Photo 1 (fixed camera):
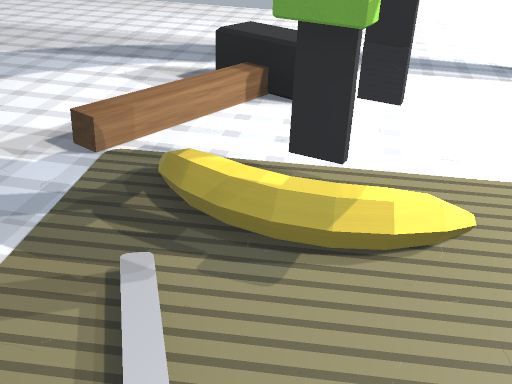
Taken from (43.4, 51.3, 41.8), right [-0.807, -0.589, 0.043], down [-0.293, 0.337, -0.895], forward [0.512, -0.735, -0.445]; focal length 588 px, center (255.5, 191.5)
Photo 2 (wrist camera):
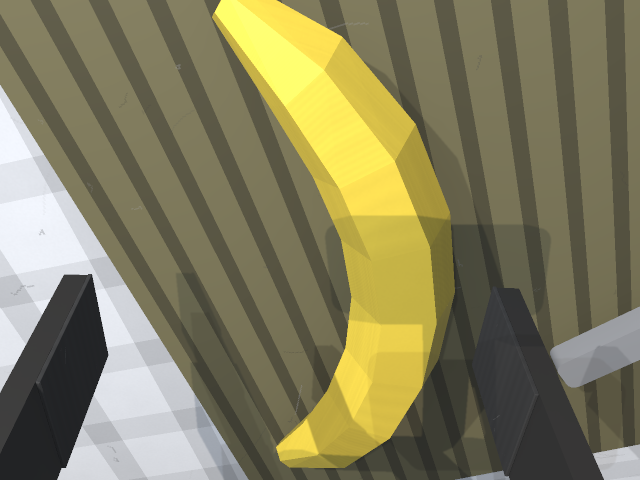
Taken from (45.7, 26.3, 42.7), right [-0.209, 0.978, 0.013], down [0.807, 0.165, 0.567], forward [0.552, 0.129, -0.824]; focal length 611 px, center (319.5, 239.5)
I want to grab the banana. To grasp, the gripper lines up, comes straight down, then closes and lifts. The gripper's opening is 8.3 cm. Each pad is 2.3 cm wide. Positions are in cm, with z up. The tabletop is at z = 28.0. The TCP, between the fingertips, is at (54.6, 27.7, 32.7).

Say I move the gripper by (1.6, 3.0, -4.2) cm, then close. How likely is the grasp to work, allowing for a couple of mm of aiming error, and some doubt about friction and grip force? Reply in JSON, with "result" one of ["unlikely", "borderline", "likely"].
{"result": "likely"}

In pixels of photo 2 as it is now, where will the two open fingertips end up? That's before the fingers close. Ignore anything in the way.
(246, 276) and (525, 285)

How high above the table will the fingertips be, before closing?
0.5 cm

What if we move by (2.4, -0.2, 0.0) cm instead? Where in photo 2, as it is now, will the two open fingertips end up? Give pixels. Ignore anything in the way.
(90, 389) and (438, 397)

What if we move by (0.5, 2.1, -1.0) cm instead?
(203, 315) and (546, 325)

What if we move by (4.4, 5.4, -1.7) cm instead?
(307, 416) and (589, 422)

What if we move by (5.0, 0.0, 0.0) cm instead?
(98, 458) and (414, 464)
